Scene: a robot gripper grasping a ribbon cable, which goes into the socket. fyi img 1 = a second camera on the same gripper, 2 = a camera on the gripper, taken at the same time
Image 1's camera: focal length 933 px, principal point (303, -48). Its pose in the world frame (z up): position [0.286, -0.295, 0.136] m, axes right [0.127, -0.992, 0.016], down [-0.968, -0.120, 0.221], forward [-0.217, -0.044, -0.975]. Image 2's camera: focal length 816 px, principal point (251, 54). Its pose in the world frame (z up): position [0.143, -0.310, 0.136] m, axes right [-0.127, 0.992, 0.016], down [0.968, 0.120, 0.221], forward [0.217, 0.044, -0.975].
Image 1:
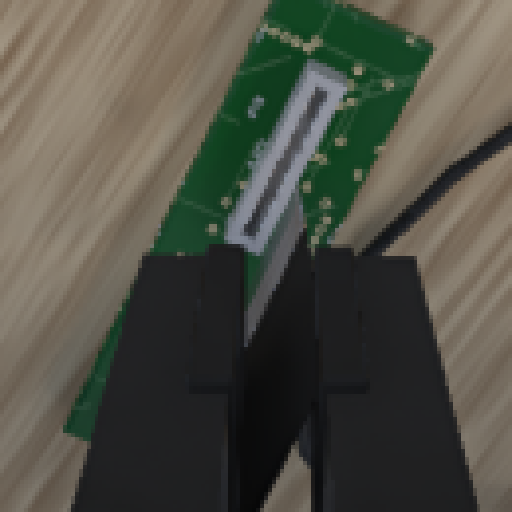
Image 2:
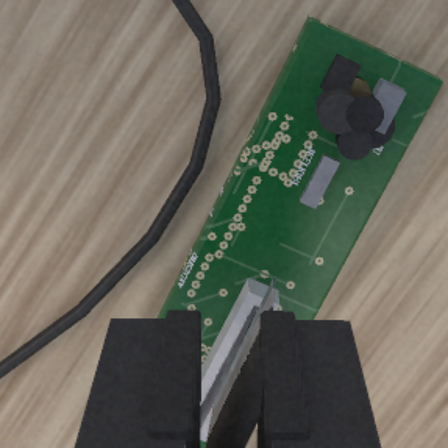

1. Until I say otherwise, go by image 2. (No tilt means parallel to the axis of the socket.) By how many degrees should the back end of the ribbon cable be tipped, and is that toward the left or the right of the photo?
5.2°, toward the right.
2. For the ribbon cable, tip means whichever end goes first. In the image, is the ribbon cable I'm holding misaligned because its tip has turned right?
Yes
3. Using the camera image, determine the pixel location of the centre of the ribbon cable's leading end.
(244, 340)
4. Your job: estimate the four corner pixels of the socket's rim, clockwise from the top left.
(254, 306), (264, 310), (200, 429), (191, 425)
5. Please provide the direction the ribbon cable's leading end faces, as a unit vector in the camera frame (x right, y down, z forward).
[0.07, -0.17, 0.98]
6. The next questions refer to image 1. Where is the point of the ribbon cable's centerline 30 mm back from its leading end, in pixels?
(280, 422)
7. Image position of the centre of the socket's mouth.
(284, 165)
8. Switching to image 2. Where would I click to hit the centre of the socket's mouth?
(227, 368)
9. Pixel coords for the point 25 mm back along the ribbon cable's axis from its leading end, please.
(229, 440)
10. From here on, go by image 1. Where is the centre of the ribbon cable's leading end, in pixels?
(262, 260)
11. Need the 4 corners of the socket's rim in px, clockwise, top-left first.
(317, 87), (328, 92), (253, 239), (241, 234)
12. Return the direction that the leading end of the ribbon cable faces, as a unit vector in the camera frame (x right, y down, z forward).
[-0.11, -0.27, 0.96]
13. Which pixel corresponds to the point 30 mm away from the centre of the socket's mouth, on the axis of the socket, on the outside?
(283, 282)
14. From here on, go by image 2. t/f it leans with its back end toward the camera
true
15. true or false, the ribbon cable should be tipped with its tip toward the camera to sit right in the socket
true
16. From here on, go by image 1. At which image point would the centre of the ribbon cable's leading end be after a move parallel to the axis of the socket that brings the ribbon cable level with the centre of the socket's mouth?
(264, 230)
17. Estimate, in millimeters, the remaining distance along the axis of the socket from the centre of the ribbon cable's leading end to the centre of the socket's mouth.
8.1 mm
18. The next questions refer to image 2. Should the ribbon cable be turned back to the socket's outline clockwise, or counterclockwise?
clockwise
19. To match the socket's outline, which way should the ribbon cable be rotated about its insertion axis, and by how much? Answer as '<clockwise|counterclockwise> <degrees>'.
clockwise 2.2
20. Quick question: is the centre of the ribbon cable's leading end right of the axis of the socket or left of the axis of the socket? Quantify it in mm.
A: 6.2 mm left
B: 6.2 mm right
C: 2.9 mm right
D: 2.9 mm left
C
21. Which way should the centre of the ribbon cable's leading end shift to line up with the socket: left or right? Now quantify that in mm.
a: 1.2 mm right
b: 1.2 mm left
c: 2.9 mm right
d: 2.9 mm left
d
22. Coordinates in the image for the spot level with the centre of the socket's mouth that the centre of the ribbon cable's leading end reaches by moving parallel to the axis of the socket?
(244, 313)
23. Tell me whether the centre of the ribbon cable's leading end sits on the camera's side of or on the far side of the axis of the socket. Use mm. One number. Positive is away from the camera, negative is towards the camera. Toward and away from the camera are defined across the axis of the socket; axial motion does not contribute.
-10.5
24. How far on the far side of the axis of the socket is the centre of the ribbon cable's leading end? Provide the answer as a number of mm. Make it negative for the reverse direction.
-10.5
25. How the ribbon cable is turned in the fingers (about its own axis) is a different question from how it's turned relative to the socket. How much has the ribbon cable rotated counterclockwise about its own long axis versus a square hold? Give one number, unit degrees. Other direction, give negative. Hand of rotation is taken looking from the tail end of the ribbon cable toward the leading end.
-22.4
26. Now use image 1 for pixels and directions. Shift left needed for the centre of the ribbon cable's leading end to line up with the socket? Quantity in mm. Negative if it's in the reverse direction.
-2.7
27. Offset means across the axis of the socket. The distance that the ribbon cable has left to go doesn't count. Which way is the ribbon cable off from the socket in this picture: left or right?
left
